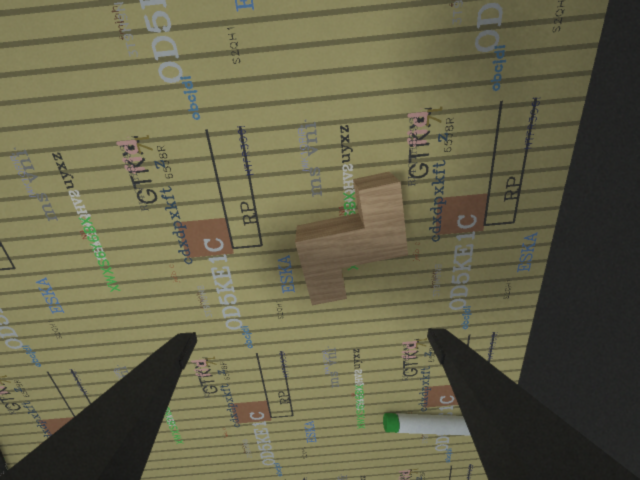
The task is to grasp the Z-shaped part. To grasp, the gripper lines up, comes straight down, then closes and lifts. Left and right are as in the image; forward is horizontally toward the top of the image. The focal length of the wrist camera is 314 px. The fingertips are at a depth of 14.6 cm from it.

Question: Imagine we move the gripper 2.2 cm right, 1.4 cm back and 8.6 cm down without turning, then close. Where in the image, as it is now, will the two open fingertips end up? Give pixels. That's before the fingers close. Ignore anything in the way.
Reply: [269, 269] and [414, 267]

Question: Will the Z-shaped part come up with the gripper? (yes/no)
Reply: yes
